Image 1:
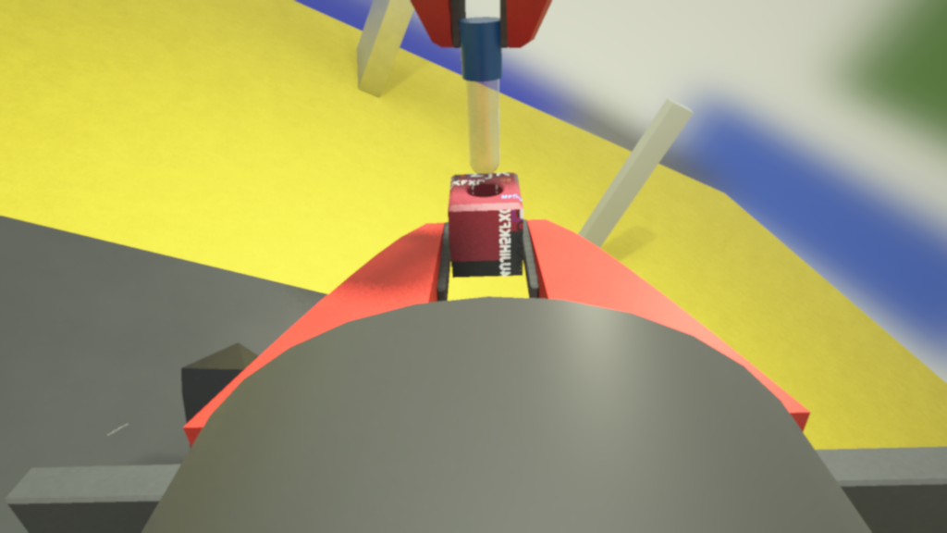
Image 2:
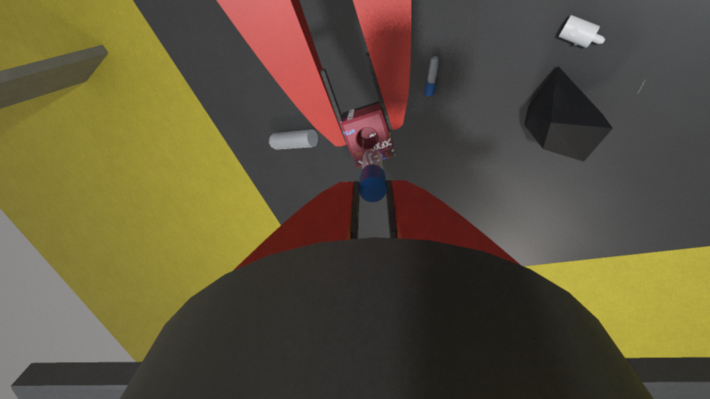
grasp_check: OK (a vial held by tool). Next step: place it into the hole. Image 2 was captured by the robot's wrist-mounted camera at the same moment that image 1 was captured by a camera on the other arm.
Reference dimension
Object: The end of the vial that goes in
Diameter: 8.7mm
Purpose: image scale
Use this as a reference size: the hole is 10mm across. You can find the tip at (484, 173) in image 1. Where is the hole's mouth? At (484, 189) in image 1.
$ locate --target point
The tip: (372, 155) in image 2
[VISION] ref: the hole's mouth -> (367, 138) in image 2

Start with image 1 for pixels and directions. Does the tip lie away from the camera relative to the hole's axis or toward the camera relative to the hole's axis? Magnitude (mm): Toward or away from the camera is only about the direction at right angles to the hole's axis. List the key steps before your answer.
Image 1: tip at (484, 173), hole at (484, 189)
Image 2: tip at (372, 155), hole at (367, 138)
Let g be the gap along the axis, d the offset away from image 1's camera, and s the offset to the right in image 1
s ≈ 0.1 mm
In image 1 it looks 4.3 mm out along the axis: 0.91 g + 0.4 d = 4.3
In image 2 it looks 7.6 mm out along the axis: 0.28 g + 0.91 d + 0.31 s = 7.6
Solving: g = 1.2 mm, d = 7.9 mm
=> Away, 7.9 mm
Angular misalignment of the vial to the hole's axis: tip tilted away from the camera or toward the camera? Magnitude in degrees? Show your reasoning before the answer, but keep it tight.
Tip at (484, 173)
30 mm back along its center line: (481, 63)
If it were straight, that would be at (481, 63)
The difference has a component of 0.0 px toward the camera
At about 0.82 px/mm, that's 0.0 / 0.82 = 0.0 mm
Its back end leans asin(0.0 / 30) = 0° that way
=> 0°
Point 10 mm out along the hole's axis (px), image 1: (483, 154)
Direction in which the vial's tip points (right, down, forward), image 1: [0.04, 0.85, 0.53]
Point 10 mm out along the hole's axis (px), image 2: (367, 145)
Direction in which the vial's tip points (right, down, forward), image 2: [0.04, -0.42, 0.91]
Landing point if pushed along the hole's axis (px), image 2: (372, 154)
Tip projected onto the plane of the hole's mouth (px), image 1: (484, 177)
